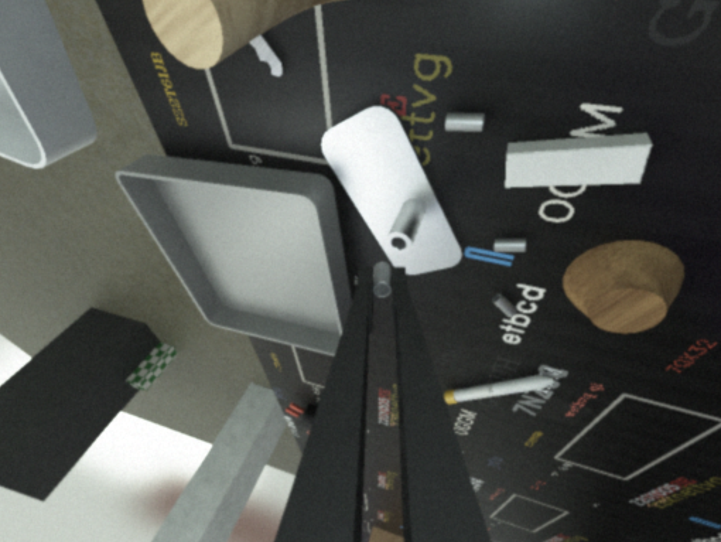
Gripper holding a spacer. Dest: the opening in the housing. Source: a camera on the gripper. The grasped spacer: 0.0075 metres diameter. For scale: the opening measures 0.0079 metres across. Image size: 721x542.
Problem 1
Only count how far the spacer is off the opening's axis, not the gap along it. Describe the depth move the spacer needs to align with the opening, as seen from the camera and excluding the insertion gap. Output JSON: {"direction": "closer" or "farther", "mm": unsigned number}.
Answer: {"direction": "farther", "mm": 6.4}

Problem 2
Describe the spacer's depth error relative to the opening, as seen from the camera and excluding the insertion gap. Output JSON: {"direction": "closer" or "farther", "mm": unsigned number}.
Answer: {"direction": "closer", "mm": 6.4}

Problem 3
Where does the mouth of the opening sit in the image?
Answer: x=398, y=243

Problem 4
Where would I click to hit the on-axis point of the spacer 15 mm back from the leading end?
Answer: x=382, y=288

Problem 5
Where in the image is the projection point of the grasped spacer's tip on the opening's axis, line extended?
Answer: x=382, y=280

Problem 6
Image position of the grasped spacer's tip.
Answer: x=382, y=269

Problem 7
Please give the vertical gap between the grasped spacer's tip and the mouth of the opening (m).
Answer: 0.0274 m

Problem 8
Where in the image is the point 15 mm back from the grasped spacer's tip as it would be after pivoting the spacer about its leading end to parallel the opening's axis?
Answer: x=371, y=292

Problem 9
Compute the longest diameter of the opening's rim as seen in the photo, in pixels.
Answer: 16 px

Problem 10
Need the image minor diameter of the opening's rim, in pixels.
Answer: 12 px

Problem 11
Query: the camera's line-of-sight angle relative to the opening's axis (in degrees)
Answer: 41°

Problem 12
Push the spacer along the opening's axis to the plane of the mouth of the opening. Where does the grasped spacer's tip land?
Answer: x=398, y=232

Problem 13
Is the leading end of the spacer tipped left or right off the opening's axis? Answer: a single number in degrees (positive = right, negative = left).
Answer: -13

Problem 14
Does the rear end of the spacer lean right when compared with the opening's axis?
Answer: yes

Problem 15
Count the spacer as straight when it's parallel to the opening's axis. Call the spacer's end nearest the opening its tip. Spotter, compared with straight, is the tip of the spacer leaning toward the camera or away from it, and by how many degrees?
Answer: Away from the camera, 16°

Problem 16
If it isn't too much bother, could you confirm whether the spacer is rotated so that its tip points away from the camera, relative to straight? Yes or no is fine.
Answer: Yes
